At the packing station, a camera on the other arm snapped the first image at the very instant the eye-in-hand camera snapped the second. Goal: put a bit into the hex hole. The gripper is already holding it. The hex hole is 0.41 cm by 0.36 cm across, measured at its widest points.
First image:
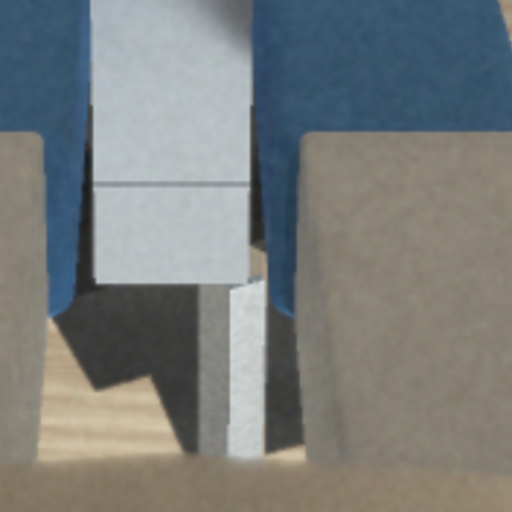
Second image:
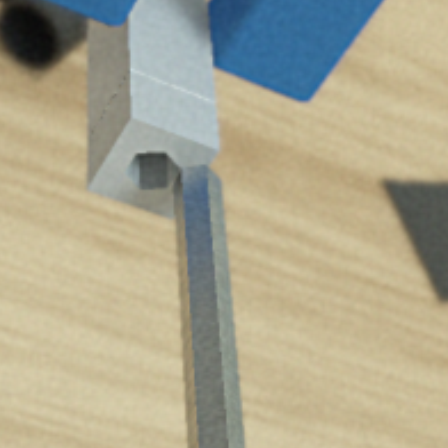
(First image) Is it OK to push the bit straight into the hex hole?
No. Twist the bit 7° clockwise, as seen from its rear end. Move the bit 0.30 cm left and 0.12 cm farther from the camera. Then push it straight in.
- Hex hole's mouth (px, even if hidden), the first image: x=171, y=230
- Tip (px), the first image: x=233, y=260
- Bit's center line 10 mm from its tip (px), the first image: x=232, y=427
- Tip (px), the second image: x=197, y=180
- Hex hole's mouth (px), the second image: x=152, y=170
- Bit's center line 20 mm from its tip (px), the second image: x=212, y=390
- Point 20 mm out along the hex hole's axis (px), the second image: x=160, y=379
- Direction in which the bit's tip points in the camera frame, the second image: [-0.07, -0.74, 0.67]
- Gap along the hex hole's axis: 0.08 cm
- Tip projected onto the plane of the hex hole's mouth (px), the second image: x=196, y=172
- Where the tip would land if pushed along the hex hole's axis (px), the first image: x=234, y=246
